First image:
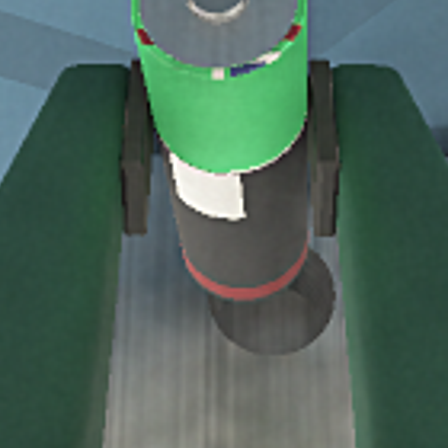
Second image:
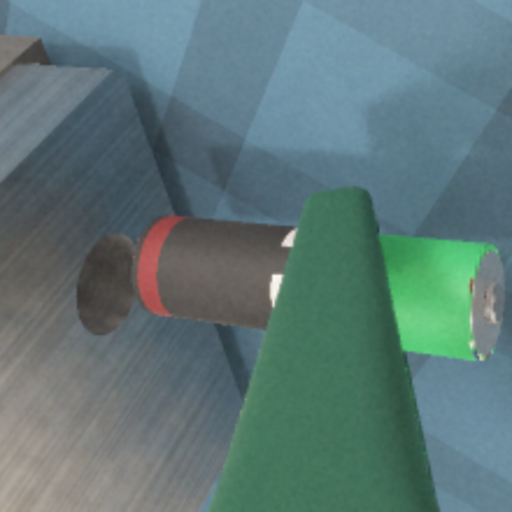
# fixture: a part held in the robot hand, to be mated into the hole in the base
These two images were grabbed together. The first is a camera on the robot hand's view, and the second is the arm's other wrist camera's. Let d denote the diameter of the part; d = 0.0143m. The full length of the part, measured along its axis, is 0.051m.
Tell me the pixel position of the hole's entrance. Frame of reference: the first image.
[271, 293]
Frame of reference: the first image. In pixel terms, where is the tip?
[245, 243]
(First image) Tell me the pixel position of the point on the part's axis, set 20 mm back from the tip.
[236, 165]
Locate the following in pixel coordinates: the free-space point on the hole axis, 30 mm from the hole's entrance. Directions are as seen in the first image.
[280, 183]
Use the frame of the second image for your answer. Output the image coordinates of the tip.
[160, 264]
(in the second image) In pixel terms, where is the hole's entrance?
[109, 284]
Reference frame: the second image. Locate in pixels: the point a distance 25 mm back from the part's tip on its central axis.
[311, 281]
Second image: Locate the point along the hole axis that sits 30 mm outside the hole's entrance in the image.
[287, 316]
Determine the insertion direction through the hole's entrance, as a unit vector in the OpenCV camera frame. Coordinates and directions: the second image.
[-0.91, -0.06, 0.42]
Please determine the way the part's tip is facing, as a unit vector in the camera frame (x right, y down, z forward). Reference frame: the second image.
[-0.90, -0.01, 0.44]
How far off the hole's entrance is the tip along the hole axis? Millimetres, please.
8.6 mm
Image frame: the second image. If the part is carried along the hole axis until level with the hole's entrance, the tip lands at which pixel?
[113, 256]
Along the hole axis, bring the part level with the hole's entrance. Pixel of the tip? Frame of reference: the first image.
[244, 272]
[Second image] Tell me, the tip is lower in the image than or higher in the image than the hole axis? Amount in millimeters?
4.1 mm higher
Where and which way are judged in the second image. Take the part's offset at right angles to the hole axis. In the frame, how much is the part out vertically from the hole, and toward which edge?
4.1 mm, toward the top edge
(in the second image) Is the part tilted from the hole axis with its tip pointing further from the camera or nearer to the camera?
further
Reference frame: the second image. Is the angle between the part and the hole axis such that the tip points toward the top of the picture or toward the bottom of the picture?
down
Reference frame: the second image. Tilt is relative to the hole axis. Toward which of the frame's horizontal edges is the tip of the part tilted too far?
Toward the bottom edge
